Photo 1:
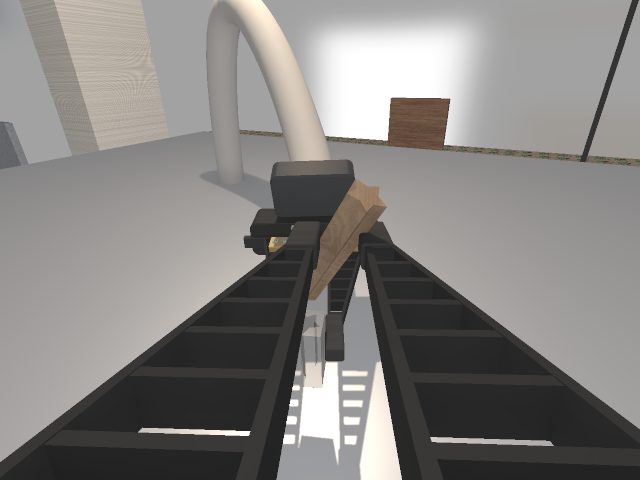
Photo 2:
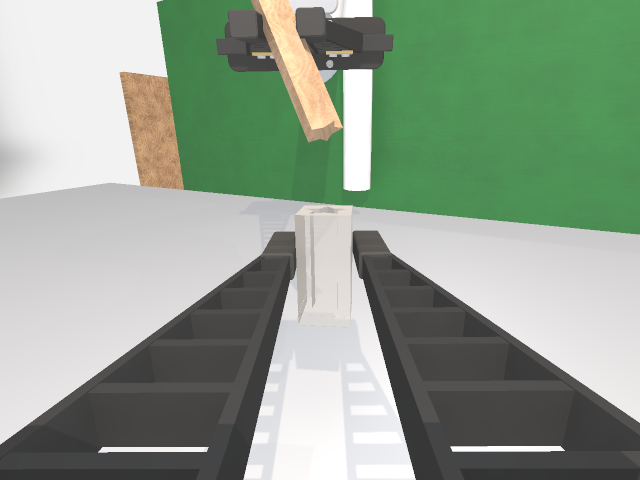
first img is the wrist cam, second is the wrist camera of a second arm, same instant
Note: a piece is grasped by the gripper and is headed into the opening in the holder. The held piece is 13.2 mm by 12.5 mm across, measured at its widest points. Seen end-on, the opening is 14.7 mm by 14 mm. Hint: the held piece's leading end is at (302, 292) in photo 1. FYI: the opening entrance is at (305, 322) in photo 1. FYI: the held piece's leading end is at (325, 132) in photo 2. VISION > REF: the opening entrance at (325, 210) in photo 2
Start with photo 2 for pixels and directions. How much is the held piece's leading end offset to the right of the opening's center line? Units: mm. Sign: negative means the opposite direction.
+0.1
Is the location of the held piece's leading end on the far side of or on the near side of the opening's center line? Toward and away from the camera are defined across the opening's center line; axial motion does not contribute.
far side
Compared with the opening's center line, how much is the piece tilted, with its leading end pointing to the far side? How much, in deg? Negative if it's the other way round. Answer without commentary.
-25.3
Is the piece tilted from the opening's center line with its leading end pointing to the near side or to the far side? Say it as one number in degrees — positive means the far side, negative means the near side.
-25.3
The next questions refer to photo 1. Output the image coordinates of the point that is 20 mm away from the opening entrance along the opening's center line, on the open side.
(304, 291)
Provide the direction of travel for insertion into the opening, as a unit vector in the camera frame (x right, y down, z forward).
[0.02, 0.87, 0.49]
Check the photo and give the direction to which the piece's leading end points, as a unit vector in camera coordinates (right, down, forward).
[-0.32, 0.54, 0.77]
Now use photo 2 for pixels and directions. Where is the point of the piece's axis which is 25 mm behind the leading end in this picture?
(299, 72)
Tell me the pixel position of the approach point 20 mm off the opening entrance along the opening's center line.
(324, 149)
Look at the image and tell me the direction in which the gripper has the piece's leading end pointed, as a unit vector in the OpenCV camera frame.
[0.36, 0.92, -0.17]
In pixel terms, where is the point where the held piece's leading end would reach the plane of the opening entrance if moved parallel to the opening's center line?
(325, 206)
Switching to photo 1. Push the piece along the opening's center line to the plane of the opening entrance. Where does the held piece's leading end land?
(304, 333)
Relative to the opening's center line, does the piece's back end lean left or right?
right
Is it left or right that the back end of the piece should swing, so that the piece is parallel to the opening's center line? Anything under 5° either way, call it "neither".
left
